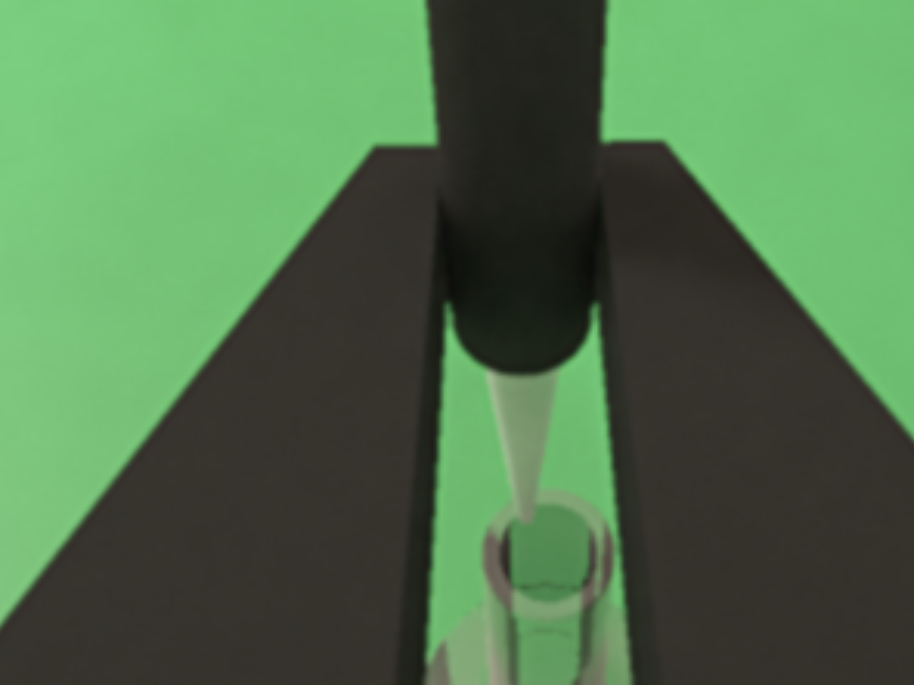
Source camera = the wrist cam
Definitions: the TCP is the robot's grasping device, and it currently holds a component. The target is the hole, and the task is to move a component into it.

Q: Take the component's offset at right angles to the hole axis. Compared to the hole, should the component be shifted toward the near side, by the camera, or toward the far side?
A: Toward the near side, 3.8 mm.
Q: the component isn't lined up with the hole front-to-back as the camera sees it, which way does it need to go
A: forward, toward the camera
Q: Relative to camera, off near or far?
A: Far
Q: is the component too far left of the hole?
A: yes
